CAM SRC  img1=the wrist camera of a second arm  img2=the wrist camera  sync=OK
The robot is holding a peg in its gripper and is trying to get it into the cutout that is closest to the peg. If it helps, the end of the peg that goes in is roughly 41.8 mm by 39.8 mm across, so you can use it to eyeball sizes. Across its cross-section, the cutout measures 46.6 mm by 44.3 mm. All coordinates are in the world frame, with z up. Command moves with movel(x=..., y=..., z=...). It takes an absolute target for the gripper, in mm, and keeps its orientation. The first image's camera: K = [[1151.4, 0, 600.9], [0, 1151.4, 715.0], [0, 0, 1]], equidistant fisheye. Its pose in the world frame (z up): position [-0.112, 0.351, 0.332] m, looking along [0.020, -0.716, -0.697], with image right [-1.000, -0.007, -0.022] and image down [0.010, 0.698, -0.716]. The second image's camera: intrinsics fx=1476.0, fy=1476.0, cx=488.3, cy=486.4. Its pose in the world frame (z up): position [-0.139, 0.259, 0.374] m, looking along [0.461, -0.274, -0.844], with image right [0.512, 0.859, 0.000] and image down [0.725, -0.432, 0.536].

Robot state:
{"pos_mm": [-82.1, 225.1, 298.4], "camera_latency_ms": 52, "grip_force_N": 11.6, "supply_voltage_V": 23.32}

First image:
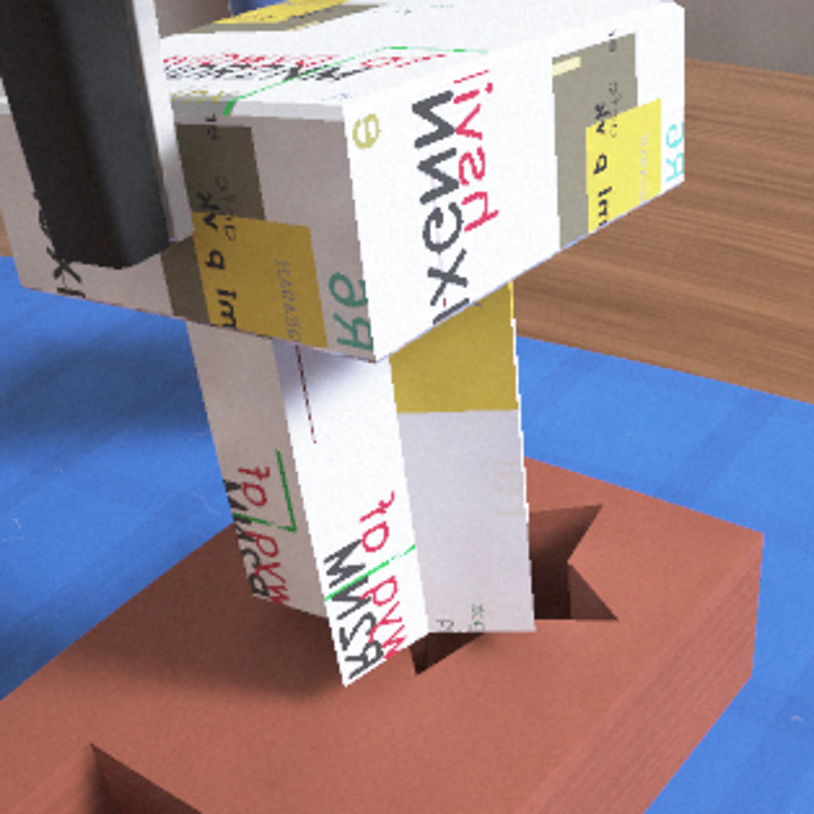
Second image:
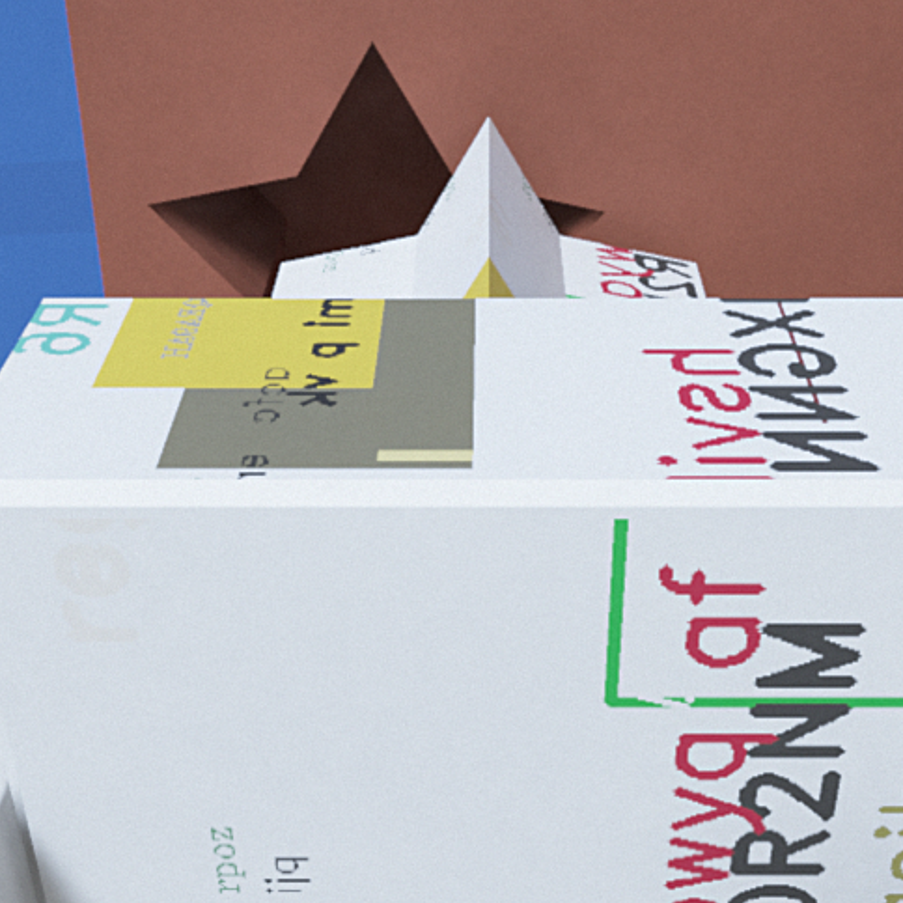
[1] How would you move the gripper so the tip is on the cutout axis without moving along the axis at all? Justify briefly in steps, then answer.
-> Now at [-82.1, 225.1, 298.4]
Move by [-9.0, -8.0, 0.0]
x: -82.1 - 9.0 = -91.1
y: 225.1 - 8.0 = 217.1
z: 298.4 + 0.0 = 298.4
Answer: movel(x=-91.1, y=217.1, z=298.4)
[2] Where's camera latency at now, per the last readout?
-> 52 ms
